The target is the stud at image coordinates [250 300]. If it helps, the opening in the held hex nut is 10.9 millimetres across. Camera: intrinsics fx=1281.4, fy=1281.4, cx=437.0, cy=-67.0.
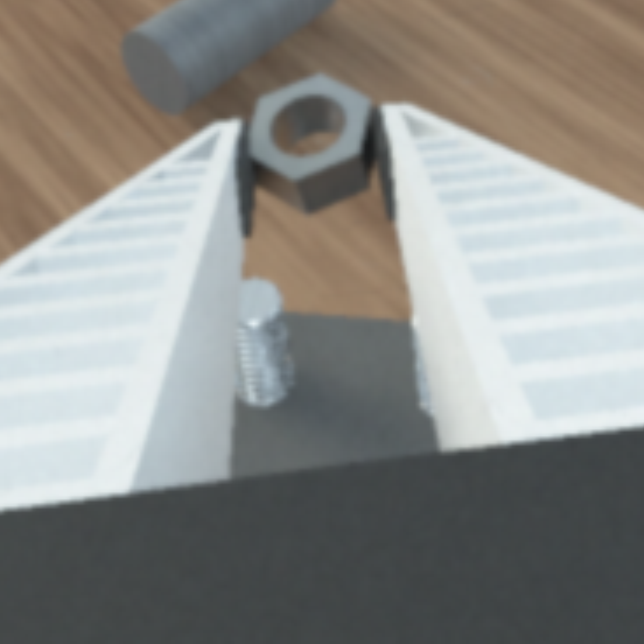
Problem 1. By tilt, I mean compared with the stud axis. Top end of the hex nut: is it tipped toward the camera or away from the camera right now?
toward
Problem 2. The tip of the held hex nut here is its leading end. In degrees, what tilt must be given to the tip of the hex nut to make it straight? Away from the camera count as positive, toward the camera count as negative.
-10°
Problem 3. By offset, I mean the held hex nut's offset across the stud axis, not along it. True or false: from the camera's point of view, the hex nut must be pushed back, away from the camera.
True
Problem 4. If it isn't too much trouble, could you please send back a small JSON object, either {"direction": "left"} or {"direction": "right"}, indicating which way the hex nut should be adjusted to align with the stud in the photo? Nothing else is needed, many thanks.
{"direction": "left"}
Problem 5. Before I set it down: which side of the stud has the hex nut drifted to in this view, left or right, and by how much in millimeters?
Right, 13 millimeters
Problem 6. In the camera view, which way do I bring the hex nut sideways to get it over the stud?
To the left
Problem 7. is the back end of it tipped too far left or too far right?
left
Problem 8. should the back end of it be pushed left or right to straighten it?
right
